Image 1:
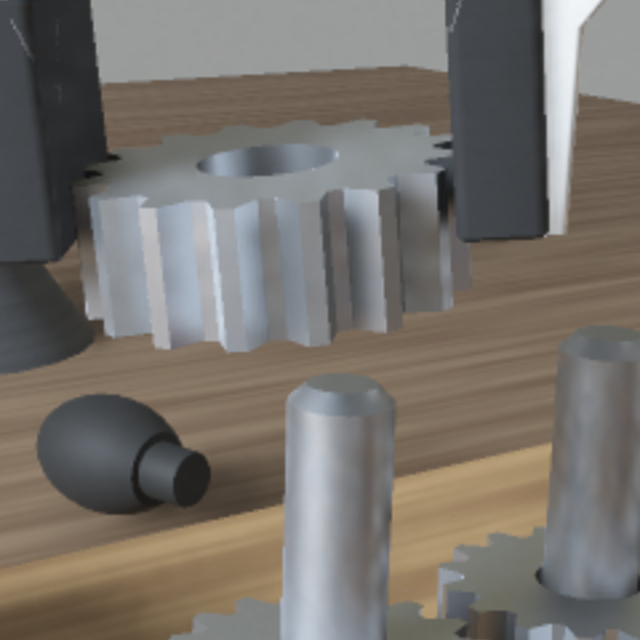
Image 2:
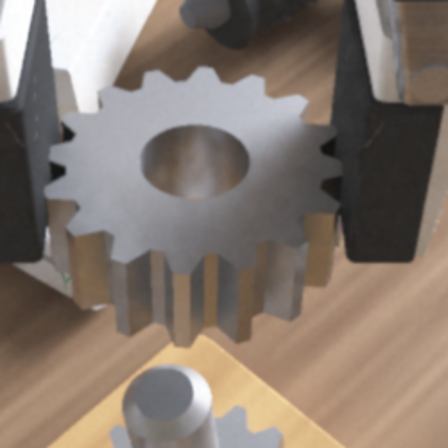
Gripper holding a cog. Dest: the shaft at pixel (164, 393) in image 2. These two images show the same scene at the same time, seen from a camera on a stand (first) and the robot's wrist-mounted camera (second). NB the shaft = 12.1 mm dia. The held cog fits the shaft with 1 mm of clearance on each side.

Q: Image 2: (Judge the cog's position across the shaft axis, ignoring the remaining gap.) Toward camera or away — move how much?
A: 14.9 mm toward the camera.

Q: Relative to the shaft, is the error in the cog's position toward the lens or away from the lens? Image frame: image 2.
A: Away from the lens

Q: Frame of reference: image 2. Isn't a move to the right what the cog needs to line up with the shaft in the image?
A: No

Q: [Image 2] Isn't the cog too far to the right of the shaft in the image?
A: Yes

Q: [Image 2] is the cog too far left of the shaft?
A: no

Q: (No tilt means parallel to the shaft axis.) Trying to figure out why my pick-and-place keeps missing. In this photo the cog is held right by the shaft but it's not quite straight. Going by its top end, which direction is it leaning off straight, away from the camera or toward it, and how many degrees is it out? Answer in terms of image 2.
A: Away from the camera, 3°

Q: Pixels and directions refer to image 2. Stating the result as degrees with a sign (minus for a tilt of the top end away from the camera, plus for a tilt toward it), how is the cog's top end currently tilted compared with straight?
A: -3°

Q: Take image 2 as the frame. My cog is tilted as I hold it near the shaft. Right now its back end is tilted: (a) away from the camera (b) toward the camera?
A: a

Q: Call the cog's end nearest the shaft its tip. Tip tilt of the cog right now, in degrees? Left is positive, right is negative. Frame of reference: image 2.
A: +6°

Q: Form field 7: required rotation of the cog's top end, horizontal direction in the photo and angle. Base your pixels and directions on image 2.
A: Left, 6°
